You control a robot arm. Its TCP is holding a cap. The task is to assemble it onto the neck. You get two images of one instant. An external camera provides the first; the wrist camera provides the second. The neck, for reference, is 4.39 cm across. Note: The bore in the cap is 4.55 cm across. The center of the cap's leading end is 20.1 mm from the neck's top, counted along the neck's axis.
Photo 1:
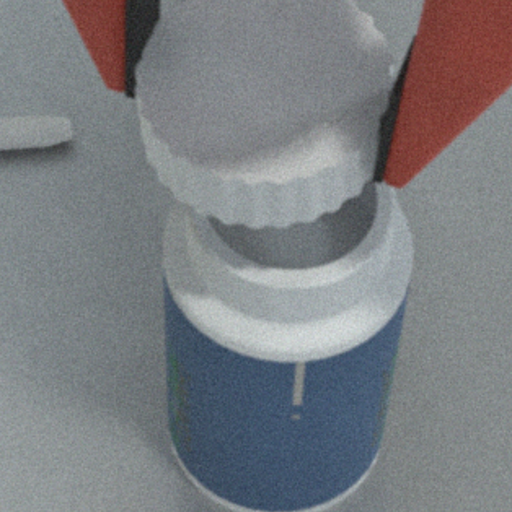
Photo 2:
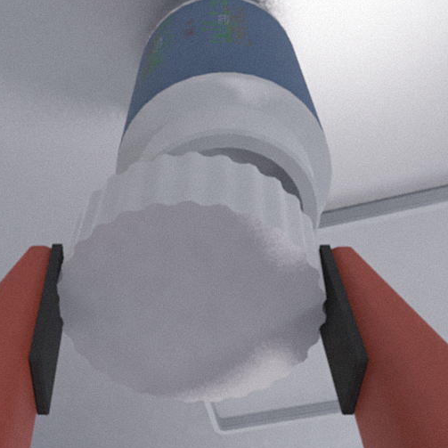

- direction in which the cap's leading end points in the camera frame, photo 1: [0.06, 0.50, 0.87]
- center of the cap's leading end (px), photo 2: (193, 260)
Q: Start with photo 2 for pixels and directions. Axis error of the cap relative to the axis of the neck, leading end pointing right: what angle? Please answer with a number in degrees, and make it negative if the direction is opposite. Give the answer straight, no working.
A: 2
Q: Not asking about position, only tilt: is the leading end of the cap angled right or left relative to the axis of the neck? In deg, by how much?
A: right, 2°
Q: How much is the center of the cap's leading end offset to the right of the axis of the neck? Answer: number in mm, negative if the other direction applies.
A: -6.8
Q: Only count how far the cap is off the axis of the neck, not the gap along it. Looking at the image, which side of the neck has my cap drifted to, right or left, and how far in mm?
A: Left, 6.8 mm
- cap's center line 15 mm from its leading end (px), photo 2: (189, 310)
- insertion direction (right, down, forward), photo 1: [0.01, 0.54, 0.84]
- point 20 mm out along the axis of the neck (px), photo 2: (226, 269)
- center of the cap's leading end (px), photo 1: (266, 122)
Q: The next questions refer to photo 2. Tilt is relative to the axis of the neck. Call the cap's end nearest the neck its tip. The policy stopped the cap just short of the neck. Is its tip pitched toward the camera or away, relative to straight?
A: Its tip is pitched toward the camera.
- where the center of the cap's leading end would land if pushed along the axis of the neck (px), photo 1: (263, 181)
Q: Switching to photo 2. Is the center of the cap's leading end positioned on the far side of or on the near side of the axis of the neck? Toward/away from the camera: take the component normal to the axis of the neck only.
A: near side
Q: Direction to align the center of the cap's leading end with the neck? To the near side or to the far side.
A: far side
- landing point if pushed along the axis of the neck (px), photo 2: (194, 211)
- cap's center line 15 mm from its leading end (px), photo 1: (264, 78)
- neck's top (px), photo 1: (291, 197)
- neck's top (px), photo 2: (224, 220)
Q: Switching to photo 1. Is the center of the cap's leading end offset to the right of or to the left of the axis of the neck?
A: left
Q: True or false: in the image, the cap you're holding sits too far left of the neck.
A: True
